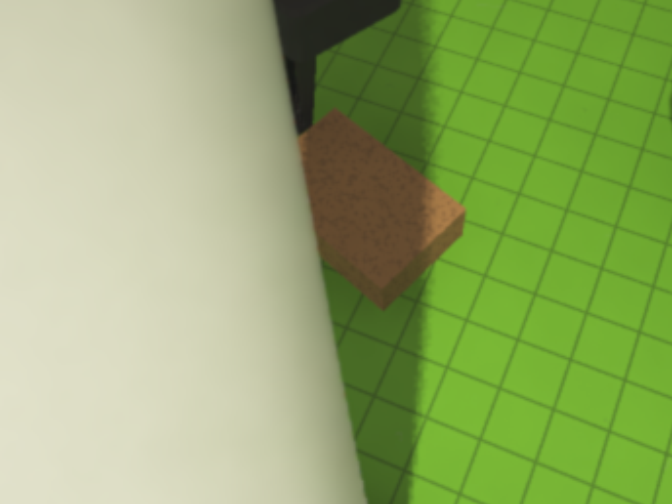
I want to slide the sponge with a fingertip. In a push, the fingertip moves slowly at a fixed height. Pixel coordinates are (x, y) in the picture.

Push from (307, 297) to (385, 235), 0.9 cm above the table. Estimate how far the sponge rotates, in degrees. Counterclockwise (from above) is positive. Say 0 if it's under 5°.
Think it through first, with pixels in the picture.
In the picture, it goes mostly right.
The center of mass is at (358, 206). Projected to the push's height, it's at (358, 211).
The push's line passes below the center of mass.
Pushing right, below the center of mass, turns it counterclockwise.
Answer: 29
